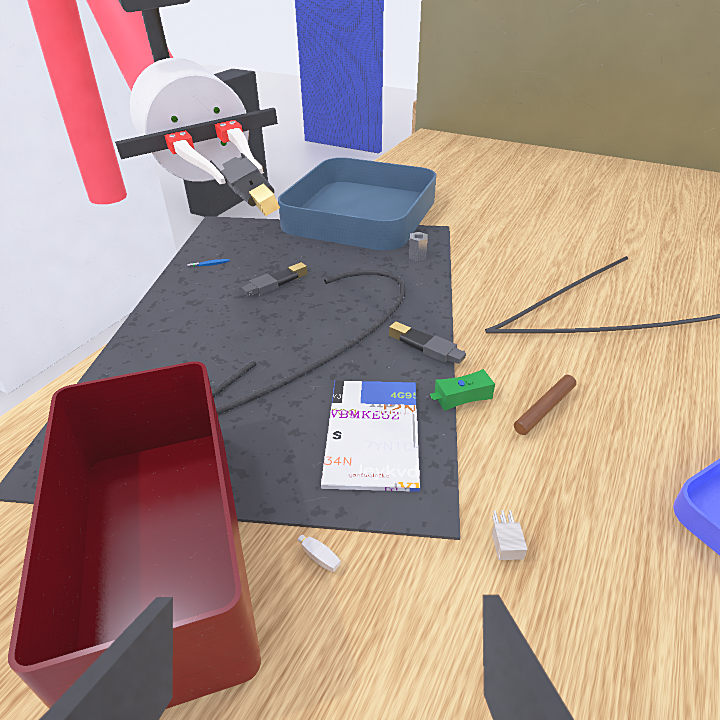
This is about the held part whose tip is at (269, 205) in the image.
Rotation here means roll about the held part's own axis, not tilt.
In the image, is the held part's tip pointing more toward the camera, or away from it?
Toward
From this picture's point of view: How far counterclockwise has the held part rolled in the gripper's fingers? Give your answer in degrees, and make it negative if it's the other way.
15
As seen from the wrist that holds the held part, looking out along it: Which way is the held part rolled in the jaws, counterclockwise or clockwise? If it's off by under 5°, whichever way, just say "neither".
Clockwise
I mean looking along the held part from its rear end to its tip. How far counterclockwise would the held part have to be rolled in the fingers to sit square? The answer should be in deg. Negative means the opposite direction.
15
